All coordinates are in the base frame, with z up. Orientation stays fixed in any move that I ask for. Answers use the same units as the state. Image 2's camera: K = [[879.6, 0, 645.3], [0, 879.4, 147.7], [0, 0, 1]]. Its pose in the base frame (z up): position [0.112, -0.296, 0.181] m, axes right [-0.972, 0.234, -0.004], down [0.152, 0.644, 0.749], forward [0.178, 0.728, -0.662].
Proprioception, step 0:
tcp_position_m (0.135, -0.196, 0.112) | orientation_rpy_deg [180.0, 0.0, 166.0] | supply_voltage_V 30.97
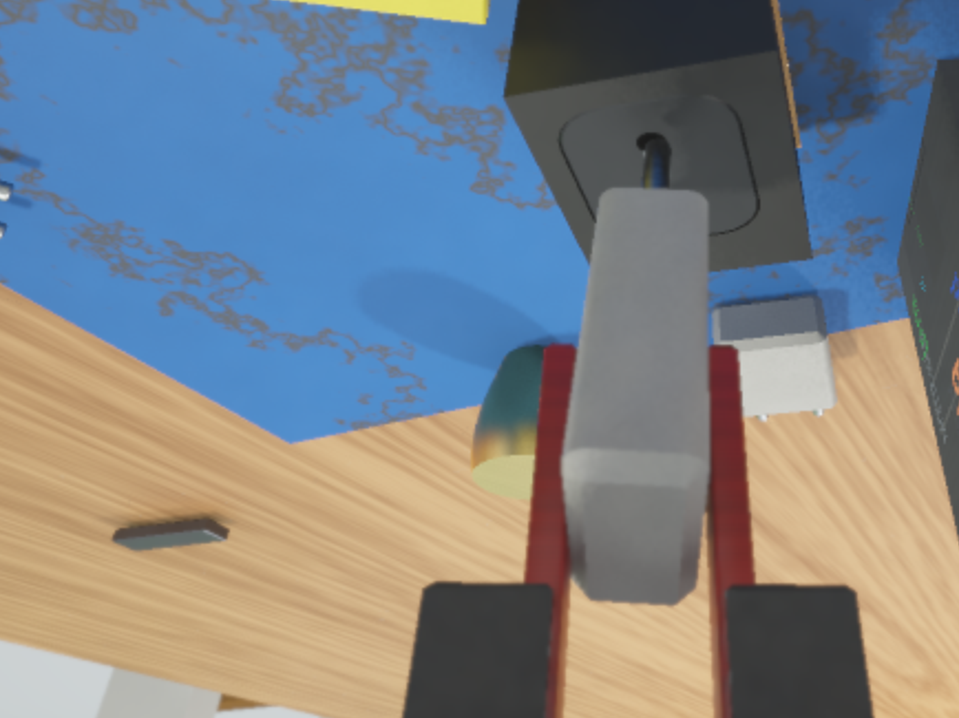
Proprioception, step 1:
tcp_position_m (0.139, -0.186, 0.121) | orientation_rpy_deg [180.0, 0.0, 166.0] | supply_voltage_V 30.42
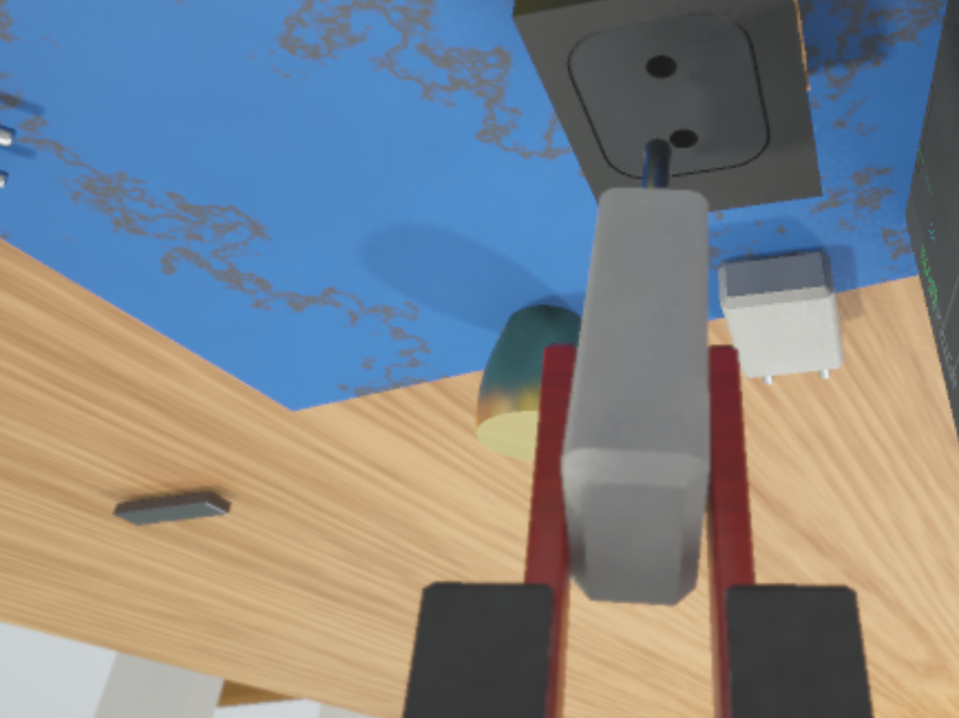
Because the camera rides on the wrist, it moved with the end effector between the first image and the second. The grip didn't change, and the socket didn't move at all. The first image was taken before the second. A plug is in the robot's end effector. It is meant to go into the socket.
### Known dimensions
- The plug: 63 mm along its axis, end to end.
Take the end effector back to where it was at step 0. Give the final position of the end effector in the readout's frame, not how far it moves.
(0.135, -0.196, 0.112)
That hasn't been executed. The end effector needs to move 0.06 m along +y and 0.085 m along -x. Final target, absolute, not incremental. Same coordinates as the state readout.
(0.054, -0.126, 0.121)
